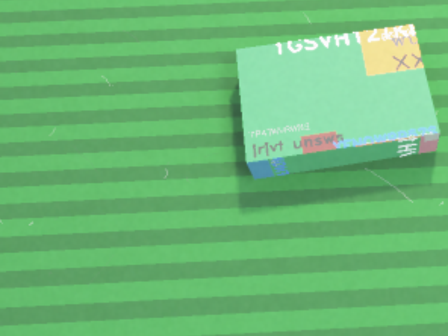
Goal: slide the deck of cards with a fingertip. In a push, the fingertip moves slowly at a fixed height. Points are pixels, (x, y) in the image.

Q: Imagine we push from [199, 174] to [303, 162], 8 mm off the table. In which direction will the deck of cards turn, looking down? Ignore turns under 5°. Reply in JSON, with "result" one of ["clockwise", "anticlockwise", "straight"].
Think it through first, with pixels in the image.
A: In the image, it goes mostly right.
The center of mass is at [335, 99].
The push's line passes below the center of mass.
Pushing right, below the center of mass, turns it counterclockwise.
Answer: {"result": "anticlockwise"}
